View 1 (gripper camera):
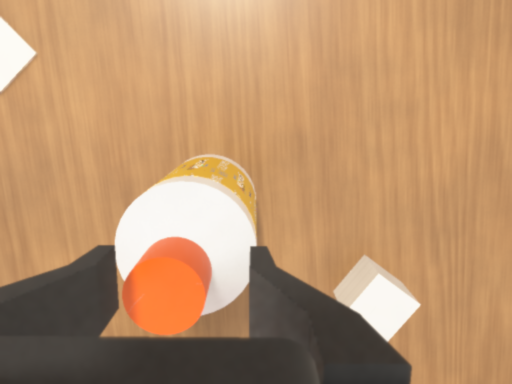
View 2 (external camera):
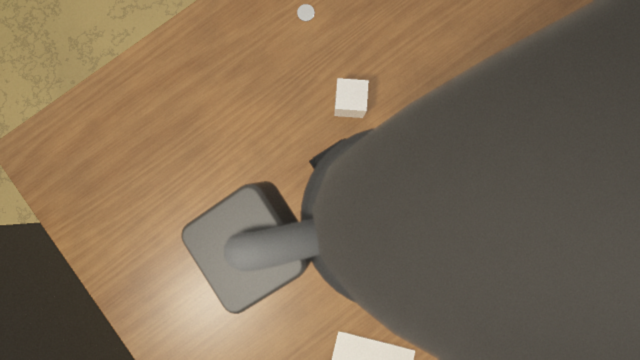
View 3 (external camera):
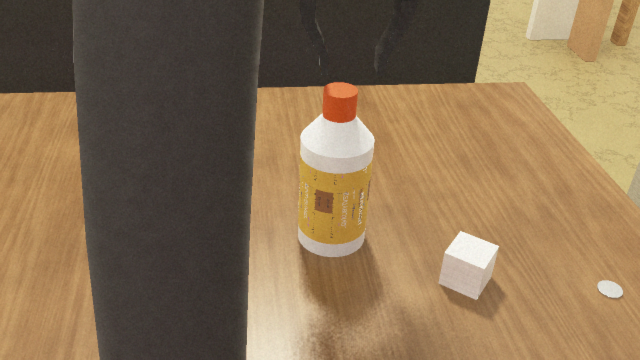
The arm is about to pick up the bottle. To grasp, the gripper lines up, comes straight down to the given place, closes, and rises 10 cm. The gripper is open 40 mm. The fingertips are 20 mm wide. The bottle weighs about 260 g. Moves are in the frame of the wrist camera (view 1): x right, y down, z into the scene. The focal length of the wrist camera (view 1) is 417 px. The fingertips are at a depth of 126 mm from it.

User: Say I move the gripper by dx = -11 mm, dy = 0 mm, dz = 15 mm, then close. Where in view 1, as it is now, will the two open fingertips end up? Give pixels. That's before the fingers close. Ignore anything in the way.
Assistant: (98, 269) and (216, 269)

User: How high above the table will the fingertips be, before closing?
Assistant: 148 mm

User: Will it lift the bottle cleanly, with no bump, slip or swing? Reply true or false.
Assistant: true

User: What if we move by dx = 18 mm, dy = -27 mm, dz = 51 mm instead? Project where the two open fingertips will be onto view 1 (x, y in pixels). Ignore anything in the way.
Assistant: (199, 190) and (293, 190)

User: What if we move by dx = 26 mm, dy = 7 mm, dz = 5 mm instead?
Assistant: (206, 295) and (333, 296)

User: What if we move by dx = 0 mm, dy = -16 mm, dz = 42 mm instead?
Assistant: (151, 217) and (251, 217)

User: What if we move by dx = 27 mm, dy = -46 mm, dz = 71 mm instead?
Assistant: (223, 149) and (308, 149)
